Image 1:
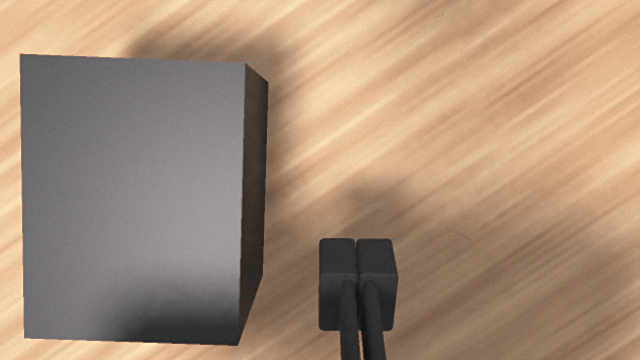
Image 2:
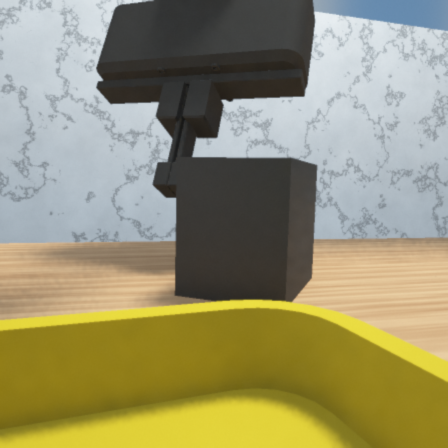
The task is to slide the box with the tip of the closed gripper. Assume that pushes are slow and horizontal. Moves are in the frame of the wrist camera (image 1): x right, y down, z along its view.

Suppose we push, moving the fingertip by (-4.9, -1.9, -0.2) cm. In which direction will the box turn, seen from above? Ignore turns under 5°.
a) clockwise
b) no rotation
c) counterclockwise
b

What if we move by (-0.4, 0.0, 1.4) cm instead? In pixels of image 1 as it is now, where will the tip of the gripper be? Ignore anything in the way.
(338, 258)

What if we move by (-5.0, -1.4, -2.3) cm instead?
(129, 216)
